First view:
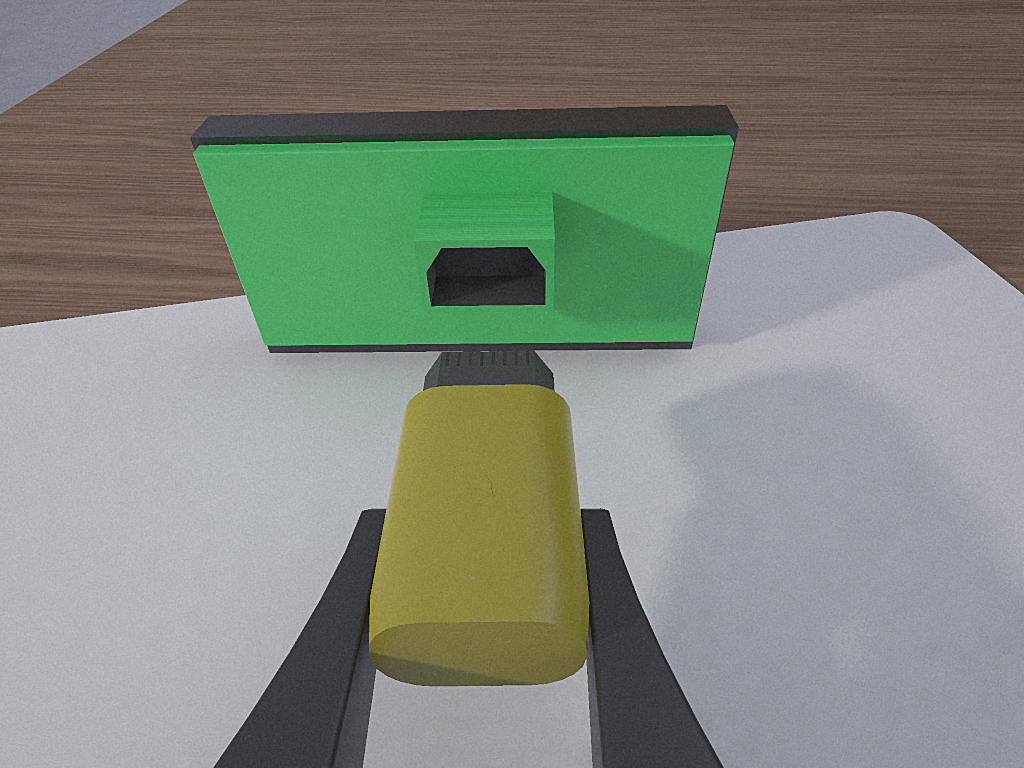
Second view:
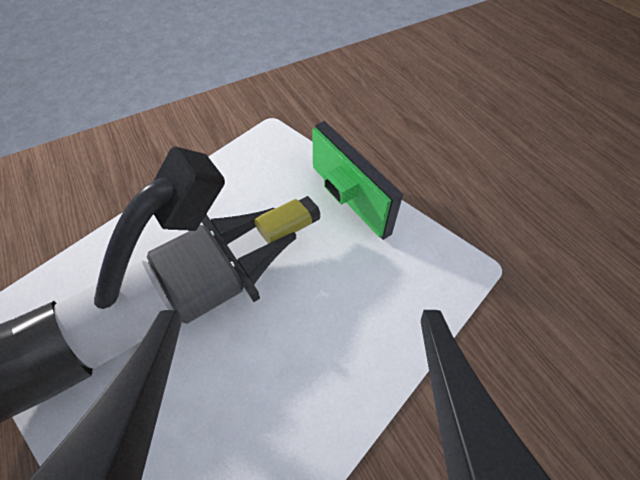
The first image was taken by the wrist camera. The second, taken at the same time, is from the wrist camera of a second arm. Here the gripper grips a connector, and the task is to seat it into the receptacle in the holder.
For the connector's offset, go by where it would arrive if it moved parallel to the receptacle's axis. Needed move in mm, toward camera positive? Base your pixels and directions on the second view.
4.8 mm
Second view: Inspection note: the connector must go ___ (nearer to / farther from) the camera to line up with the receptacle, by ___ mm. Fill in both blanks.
Nearer to, 4.8 mm
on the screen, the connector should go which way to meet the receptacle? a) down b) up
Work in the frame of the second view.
b
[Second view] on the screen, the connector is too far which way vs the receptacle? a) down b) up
a
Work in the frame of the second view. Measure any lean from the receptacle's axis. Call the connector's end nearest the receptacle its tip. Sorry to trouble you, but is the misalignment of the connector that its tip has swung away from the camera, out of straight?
Yes
